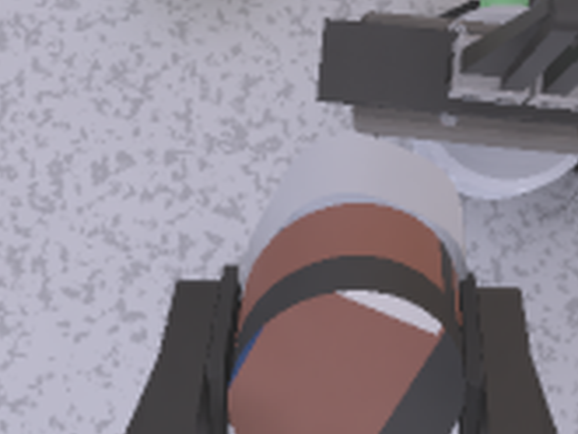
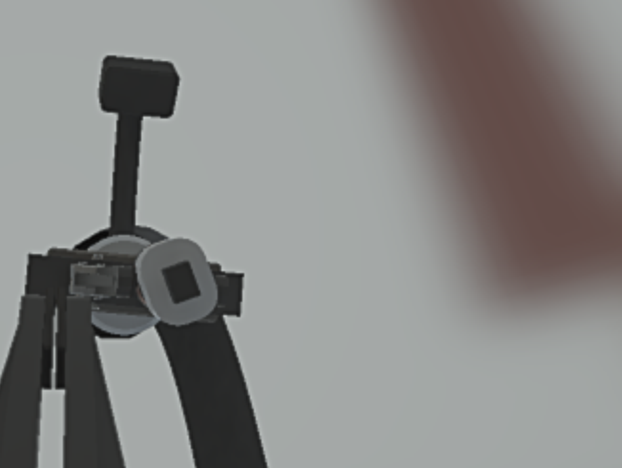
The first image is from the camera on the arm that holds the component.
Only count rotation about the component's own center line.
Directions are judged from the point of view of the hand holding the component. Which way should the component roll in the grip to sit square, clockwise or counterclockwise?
Counterclockwise

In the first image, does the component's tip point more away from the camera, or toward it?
Away
